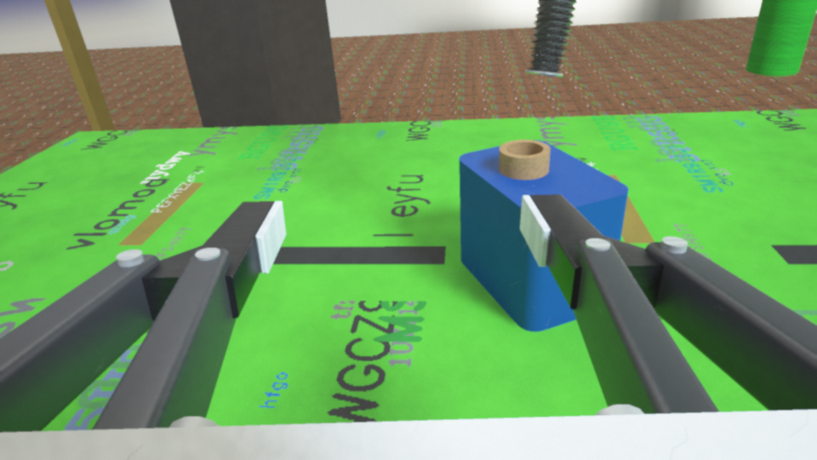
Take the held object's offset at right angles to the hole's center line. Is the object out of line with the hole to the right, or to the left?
right
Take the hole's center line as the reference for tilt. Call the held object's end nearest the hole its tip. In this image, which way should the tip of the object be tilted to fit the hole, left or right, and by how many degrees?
Right, 7 degrees
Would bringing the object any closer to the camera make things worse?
Yes
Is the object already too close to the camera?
Yes
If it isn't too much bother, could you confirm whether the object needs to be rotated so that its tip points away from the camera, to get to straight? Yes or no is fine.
Yes
